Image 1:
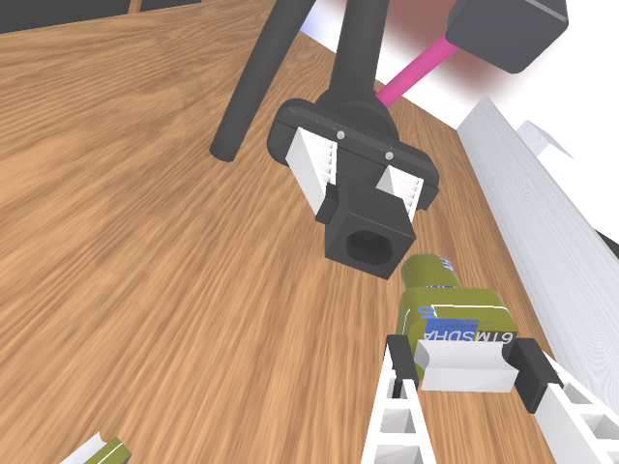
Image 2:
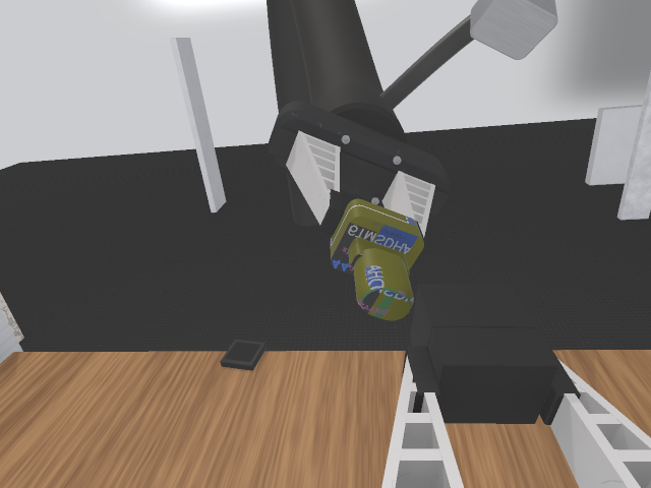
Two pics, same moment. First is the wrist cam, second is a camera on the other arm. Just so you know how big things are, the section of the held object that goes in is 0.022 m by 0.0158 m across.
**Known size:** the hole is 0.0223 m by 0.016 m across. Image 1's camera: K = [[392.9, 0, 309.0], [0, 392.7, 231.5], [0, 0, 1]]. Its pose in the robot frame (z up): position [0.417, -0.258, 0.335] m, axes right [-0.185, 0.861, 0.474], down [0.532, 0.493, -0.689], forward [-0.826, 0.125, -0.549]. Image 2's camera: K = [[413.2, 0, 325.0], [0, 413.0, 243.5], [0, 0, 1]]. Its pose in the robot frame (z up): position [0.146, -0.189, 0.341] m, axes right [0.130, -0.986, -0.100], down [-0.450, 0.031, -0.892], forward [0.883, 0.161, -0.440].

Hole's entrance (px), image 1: (369, 248)
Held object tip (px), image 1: (424, 265)
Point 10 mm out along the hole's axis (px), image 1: (371, 262)
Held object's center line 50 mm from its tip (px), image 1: (458, 353)
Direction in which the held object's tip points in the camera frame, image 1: [0.02, -0.51, 0.86]
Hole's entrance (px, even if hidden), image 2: (457, 311)
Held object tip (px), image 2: (386, 305)
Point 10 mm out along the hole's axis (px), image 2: (450, 294)
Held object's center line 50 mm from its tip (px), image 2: (373, 233)
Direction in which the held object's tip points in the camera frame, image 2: [0.00, 0.54, -0.84]
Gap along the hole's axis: 0.7 mm
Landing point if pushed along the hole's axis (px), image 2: (386, 306)
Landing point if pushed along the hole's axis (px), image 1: (423, 264)
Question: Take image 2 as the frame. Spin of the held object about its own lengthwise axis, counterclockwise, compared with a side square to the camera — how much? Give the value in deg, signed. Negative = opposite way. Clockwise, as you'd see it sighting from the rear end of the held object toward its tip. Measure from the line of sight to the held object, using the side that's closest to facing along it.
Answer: 35
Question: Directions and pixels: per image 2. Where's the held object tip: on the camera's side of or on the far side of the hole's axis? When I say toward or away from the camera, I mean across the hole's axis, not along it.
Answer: Camera's side
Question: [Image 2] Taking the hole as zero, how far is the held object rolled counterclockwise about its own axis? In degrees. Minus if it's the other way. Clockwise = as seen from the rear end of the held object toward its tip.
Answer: 22
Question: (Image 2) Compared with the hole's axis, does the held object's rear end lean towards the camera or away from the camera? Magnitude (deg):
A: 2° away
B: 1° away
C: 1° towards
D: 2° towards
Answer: D
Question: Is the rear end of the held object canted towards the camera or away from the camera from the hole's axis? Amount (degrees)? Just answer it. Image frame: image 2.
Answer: Towards, 2°
